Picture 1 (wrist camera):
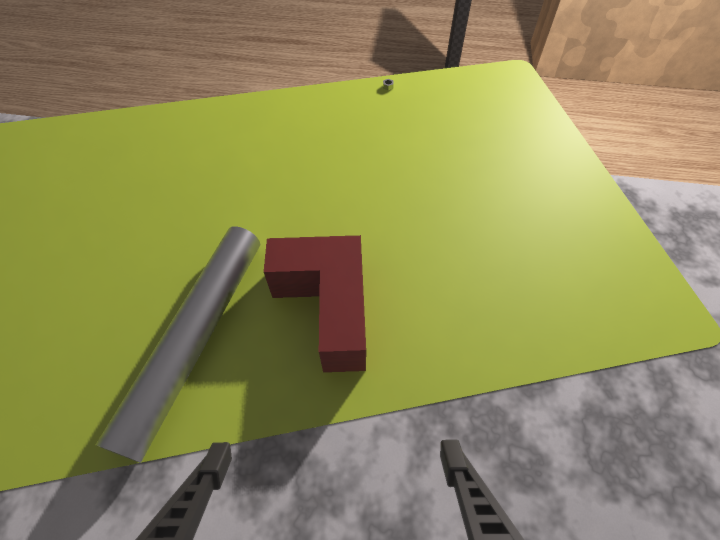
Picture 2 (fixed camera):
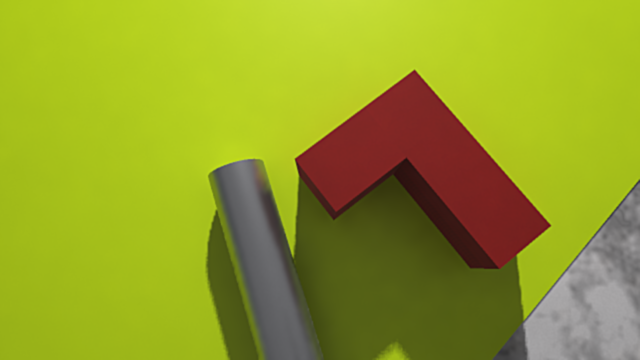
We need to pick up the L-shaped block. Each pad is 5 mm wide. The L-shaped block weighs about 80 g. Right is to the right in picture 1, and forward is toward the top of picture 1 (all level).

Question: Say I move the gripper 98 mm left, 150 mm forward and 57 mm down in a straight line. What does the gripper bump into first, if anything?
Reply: The L-shaped block
